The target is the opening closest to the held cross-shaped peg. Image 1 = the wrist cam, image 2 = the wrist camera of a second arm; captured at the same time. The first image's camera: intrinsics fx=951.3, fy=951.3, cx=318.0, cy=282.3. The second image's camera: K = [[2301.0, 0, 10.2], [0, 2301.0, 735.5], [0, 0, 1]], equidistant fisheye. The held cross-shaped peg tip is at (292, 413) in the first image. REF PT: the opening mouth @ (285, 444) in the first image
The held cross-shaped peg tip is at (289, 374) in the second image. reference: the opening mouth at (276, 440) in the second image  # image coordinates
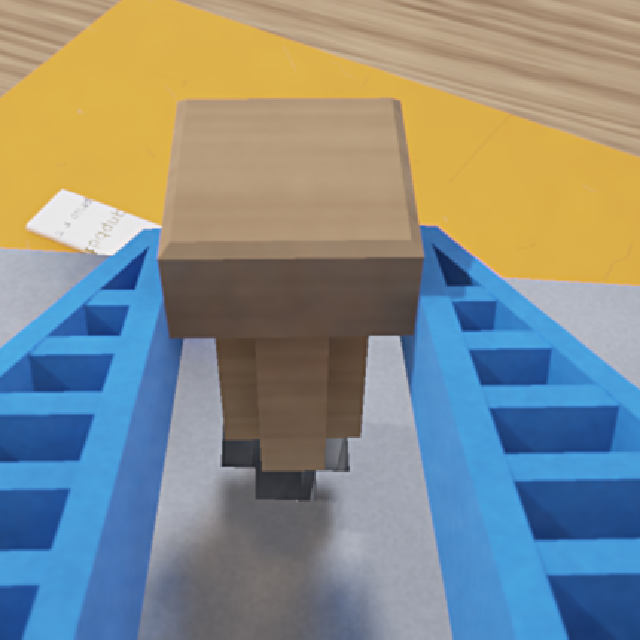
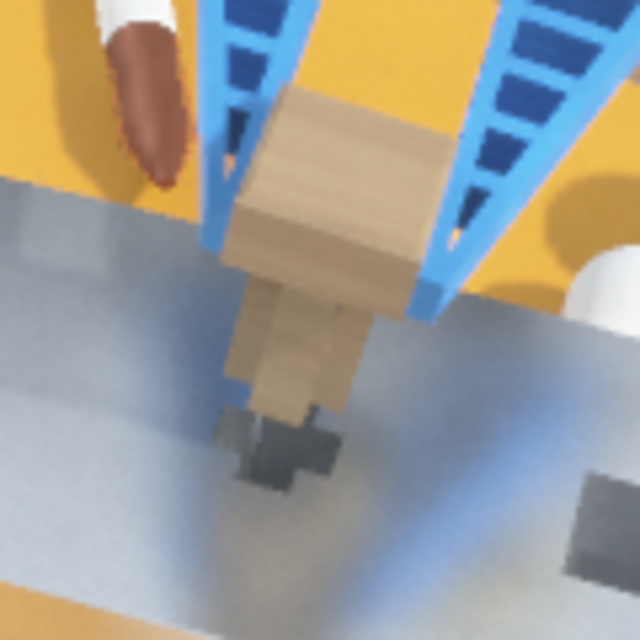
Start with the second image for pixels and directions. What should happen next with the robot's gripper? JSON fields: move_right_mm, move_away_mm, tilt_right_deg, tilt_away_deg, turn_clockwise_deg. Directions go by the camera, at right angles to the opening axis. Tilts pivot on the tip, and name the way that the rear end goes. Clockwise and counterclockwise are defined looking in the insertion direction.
{"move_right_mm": -0.4, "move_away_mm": -2.4, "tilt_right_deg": -6, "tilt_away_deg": 1, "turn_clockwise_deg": 0}
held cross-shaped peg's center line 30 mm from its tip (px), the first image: (290, 215)
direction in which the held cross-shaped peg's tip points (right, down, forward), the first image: [-0.01, 0.69, 0.72]
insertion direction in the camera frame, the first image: [-0.11, 0.69, 0.71]
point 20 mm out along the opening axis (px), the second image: (292, 329)
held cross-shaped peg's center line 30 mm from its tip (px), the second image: (341, 201)
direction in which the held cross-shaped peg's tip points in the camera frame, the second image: [-0.10, 0.51, 0.85]
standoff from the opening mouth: 9.6 mm
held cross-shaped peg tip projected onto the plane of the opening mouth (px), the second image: (281, 426)
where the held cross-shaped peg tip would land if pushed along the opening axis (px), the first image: (285, 461)

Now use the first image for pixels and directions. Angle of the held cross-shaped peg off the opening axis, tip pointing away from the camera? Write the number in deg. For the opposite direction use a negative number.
1
